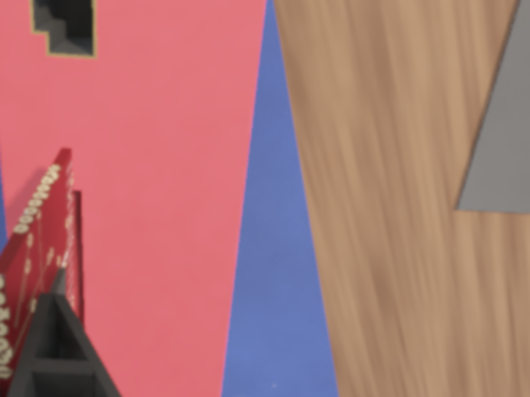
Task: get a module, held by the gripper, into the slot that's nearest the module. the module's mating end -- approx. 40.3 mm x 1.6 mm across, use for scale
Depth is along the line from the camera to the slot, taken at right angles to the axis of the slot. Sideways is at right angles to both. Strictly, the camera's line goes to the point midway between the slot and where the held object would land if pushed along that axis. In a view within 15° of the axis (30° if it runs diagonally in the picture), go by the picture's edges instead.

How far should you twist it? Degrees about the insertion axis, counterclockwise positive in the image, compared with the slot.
+2
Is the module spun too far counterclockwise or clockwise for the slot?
Clockwise
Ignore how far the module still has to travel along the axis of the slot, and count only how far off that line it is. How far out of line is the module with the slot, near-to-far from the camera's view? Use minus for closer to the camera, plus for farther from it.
-12.4 mm
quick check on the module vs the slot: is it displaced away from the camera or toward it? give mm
toward the camera, 12.4 mm
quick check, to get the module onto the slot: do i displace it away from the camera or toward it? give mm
away from the camera, 12.4 mm
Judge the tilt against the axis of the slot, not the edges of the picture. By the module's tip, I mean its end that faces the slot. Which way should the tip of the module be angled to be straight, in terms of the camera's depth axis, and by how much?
Away from the camera, 2°
